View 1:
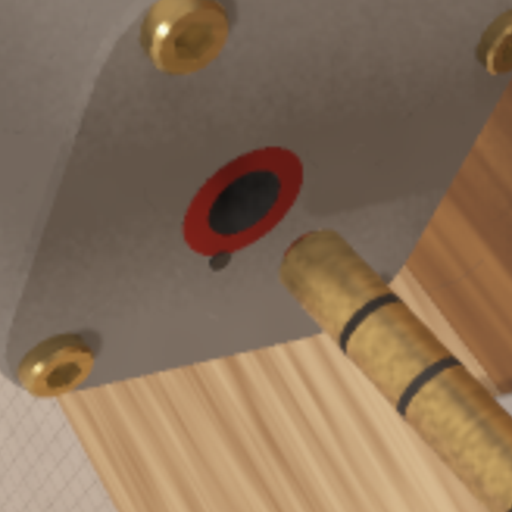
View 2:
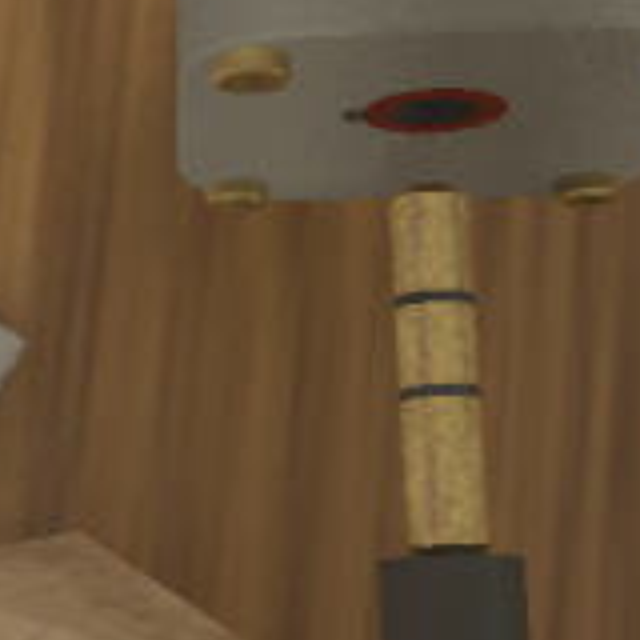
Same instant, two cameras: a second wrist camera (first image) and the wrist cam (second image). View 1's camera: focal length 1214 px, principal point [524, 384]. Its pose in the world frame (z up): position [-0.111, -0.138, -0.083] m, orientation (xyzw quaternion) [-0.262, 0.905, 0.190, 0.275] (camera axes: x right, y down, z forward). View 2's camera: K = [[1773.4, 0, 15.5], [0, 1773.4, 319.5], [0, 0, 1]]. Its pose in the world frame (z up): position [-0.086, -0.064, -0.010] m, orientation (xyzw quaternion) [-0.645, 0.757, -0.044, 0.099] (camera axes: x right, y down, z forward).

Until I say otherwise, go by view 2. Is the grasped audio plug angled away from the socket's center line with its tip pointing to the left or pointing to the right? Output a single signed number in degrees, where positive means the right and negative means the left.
-1

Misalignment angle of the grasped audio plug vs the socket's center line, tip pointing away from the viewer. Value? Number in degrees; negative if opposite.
0

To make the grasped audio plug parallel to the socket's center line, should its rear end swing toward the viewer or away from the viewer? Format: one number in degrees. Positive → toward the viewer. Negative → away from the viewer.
0

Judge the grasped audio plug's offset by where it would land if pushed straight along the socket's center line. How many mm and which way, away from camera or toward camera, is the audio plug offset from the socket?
2 mm away from the camera.

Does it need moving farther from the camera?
No.

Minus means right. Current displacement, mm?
1 mm
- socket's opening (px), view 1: [244, 202]
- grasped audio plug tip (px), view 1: [303, 251]
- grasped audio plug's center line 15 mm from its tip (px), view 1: [416, 373]
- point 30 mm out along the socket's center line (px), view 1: [470, 461]
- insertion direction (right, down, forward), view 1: [-0.64, -0.70, 0.32]
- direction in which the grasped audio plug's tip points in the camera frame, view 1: [-0.66, -0.68, 0.32]
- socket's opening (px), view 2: [433, 111]
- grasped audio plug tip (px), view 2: [427, 190]
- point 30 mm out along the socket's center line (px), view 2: [447, 479]
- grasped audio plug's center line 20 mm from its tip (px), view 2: [442, 432]
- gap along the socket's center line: 0.6 cm
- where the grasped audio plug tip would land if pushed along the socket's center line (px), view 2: [425, 119]
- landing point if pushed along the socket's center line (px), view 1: [262, 204]

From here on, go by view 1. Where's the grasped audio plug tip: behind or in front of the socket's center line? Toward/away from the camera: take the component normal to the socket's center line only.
behind

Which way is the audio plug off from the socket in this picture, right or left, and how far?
Right, 1 mm

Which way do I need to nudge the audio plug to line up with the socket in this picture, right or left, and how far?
Left, 1 mm
